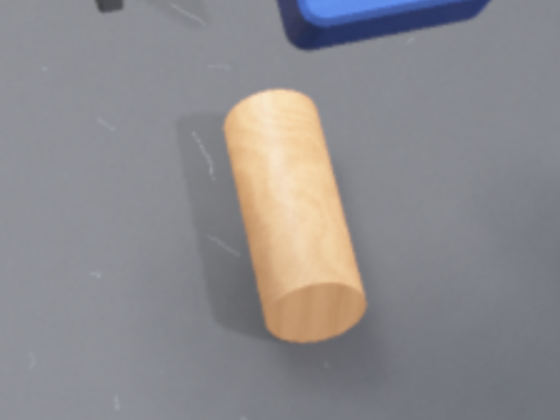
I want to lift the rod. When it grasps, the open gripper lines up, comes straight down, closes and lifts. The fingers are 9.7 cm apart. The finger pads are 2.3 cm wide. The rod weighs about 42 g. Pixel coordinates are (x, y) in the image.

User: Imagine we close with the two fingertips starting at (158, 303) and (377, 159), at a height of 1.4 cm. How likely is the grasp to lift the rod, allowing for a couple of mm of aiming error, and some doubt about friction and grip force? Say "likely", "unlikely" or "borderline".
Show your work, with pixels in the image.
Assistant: Way in: clear.
The fingers overlap it by 1.9 cm from their tips.
Width at the pads: 4.1 cm
Once gripped, the pads press on it head-on.
Weight: about 42 g
Center of mass: (292, 214), 0.1 cm horizontally from the middle of where it's gripped
The pads can hold that.
Answer: likely
